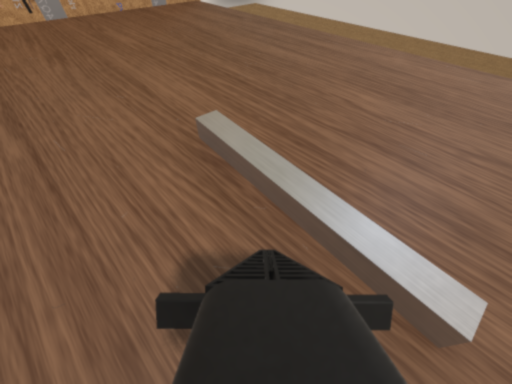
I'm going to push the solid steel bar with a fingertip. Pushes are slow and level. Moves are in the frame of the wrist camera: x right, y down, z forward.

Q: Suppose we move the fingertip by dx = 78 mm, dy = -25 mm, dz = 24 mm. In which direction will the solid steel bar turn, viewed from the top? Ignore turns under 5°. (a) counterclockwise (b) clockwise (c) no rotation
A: a
